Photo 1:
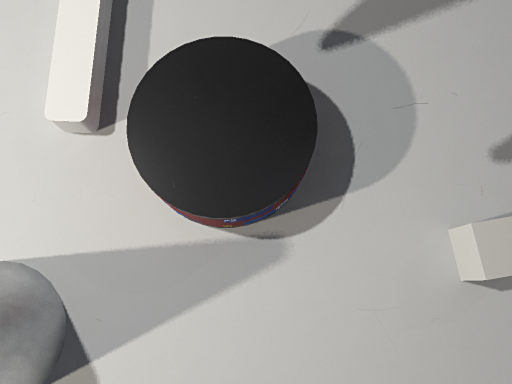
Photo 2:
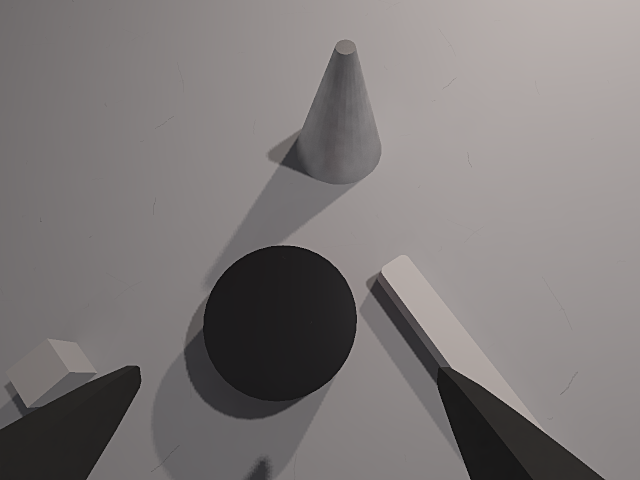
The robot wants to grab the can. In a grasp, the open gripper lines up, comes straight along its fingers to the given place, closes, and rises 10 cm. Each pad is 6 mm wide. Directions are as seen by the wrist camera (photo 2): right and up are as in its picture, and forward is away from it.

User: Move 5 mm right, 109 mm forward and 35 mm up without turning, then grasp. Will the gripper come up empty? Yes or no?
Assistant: Yes
